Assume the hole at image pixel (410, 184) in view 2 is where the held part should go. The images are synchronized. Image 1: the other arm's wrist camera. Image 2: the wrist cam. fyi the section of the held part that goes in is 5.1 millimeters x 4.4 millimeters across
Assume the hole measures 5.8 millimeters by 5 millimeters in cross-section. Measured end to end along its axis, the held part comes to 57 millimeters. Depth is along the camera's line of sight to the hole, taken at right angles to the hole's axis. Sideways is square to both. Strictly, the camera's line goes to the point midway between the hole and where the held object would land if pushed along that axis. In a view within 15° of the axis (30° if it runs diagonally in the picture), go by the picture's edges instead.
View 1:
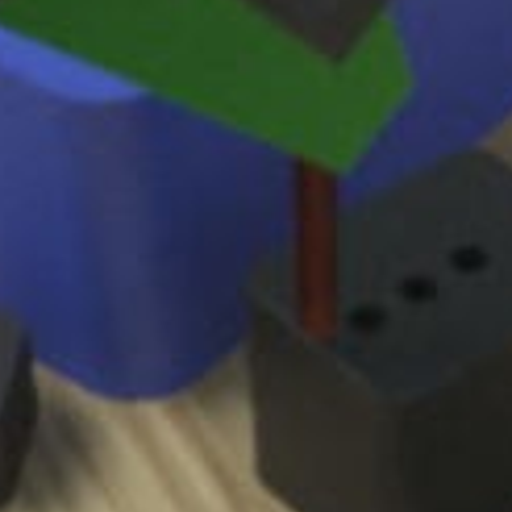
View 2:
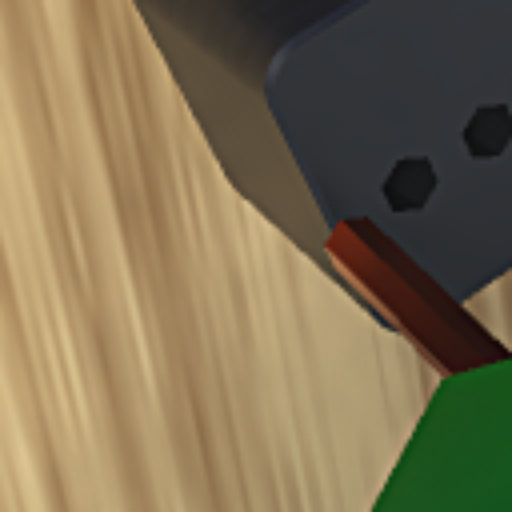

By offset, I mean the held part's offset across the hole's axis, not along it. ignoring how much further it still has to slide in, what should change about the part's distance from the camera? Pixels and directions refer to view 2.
make it farther
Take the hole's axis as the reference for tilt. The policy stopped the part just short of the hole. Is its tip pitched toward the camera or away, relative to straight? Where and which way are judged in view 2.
Its tip is pitched toward the camera.
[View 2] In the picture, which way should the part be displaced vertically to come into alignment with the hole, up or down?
Up
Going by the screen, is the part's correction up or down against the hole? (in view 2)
The correction is up on the screen.
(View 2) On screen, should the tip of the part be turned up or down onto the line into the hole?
down
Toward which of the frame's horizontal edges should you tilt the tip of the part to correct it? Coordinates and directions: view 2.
Toward the bottom edge
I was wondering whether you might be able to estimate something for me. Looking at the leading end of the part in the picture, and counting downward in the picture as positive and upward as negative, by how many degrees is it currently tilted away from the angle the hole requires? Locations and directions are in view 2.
-2°
